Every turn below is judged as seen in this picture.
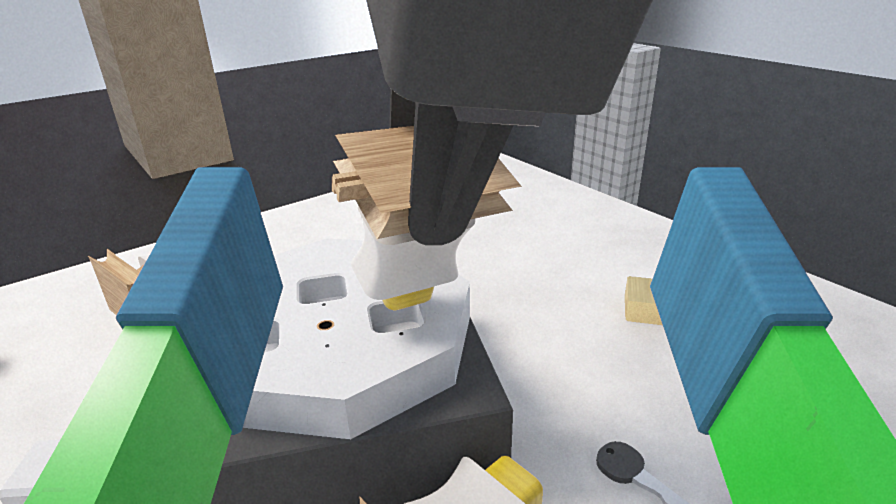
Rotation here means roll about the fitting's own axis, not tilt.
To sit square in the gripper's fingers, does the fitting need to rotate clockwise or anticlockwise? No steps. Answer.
clockwise
